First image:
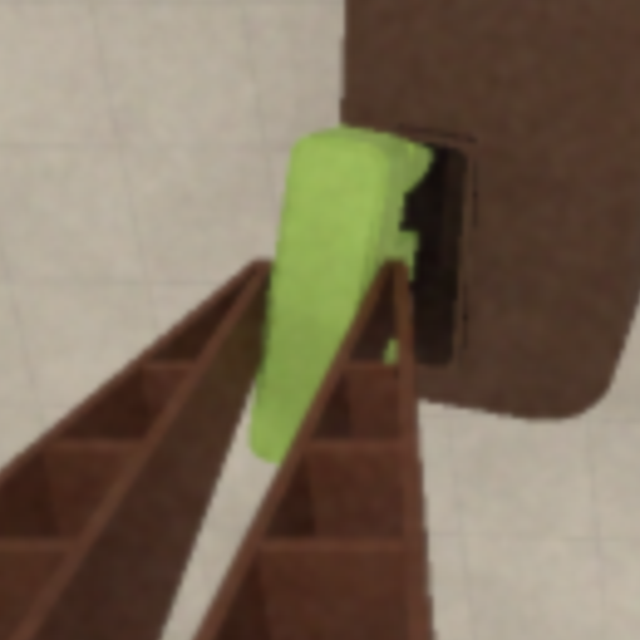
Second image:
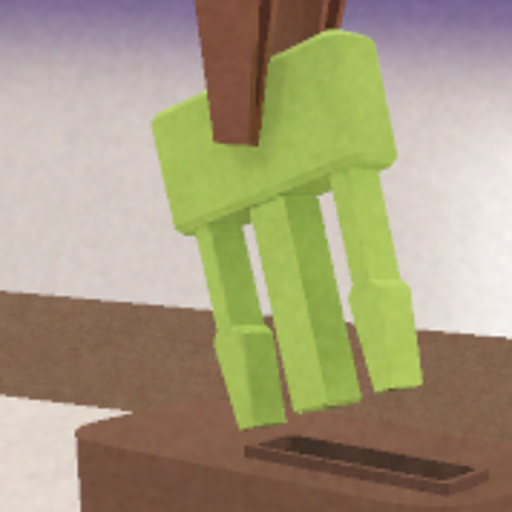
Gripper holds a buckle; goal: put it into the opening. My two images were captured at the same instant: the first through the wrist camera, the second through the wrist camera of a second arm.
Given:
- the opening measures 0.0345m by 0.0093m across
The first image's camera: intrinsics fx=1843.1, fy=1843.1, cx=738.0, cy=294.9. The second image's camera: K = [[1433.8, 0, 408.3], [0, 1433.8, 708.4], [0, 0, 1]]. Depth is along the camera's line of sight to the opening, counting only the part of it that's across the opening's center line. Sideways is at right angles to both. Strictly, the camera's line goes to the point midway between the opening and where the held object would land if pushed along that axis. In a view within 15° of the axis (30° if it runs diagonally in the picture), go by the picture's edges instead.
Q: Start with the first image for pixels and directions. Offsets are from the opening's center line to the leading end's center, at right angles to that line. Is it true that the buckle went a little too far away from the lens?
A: No

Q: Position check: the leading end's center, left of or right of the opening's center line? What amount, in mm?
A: 5.1 mm left

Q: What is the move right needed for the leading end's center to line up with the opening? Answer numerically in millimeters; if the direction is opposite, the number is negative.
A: 5.1

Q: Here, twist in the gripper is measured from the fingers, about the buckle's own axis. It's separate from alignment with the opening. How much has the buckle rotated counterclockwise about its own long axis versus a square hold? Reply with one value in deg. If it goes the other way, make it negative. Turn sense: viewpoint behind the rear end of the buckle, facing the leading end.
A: -10

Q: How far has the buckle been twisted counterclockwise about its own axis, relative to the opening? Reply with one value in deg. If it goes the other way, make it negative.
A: -2

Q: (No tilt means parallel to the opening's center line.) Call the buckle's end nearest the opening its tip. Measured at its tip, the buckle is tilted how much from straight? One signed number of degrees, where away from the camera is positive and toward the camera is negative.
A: +20°
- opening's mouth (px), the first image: (426, 257)
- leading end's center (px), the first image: (385, 252)
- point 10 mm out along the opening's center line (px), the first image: (407, 290)
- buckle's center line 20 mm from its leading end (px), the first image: (359, 272)
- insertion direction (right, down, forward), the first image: [0.11, -0.45, 0.88]
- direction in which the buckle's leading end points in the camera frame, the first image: [-0.03, -0.15, 0.99]
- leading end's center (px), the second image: (328, 408)
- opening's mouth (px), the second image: (363, 456)
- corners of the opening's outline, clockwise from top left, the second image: (253, 445), (291, 434), (479, 468), (445, 481)
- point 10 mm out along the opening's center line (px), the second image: (364, 388)
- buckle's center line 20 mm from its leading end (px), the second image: (298, 269)
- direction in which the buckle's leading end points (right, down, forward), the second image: [0.21, 0.97, 0.14]
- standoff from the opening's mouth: 7.3 mm
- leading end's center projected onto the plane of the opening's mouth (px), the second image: (328, 457)
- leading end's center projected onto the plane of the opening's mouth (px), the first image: (400, 229)

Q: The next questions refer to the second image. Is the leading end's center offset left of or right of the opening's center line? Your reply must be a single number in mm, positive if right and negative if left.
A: -5.3

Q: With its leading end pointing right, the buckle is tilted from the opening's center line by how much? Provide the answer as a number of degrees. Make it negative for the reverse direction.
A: 13

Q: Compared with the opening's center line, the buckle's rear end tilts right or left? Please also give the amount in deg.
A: 13° left
